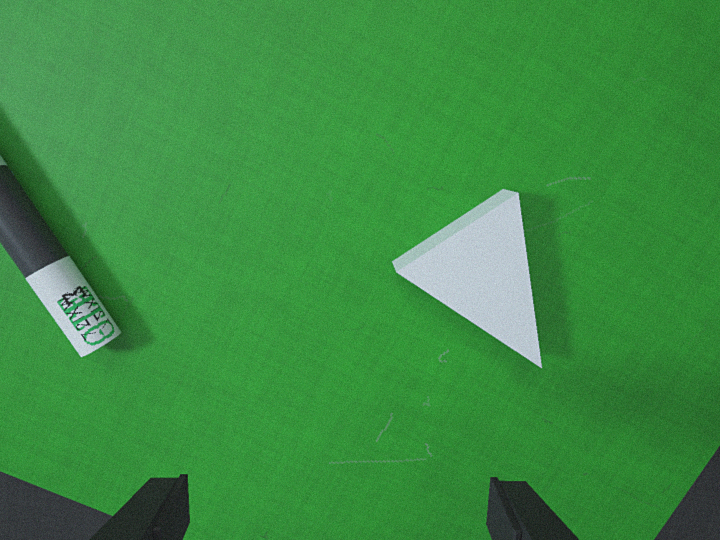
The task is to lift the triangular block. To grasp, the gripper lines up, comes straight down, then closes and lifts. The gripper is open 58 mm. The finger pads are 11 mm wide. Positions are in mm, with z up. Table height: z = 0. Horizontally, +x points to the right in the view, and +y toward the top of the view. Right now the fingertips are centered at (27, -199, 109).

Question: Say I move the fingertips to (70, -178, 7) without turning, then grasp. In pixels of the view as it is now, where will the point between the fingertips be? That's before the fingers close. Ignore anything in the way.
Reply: (458, 274)

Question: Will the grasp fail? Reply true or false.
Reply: false

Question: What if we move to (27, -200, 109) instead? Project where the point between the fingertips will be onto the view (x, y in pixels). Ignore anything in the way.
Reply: (339, 505)

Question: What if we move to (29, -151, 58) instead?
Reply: (346, 219)

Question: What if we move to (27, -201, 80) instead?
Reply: (341, 432)
